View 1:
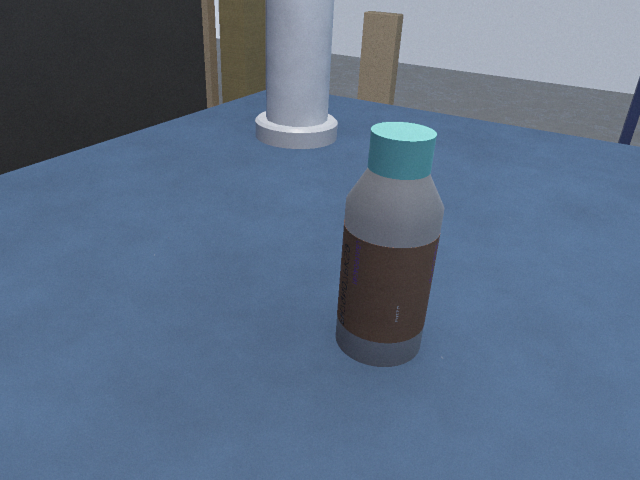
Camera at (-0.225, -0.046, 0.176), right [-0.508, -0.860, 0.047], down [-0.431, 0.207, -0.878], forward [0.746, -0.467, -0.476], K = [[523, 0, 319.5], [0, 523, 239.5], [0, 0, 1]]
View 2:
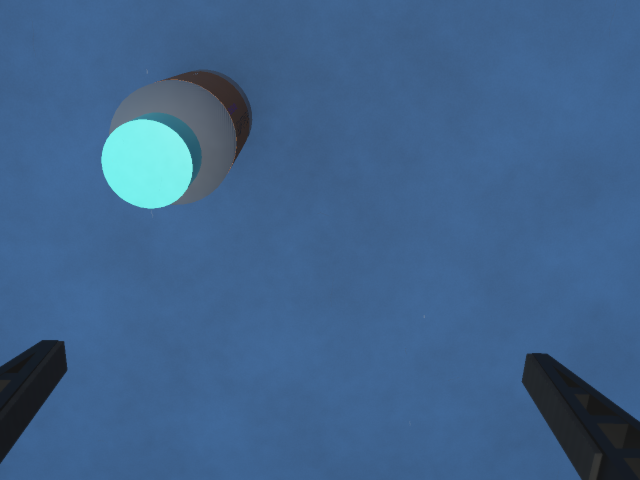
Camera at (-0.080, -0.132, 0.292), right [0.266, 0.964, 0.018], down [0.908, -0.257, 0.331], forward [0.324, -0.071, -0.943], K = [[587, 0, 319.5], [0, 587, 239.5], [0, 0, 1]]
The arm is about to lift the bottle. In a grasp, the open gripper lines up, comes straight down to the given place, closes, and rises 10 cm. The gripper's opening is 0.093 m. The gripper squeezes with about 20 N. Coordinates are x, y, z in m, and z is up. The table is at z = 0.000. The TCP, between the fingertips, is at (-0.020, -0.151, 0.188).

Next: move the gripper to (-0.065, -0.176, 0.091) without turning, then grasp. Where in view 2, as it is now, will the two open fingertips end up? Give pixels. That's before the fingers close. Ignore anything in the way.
(55, 110) and (333, 120)

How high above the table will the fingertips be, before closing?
0.091 m

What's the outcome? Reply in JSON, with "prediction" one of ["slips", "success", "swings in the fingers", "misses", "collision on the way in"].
{"prediction": "slips"}
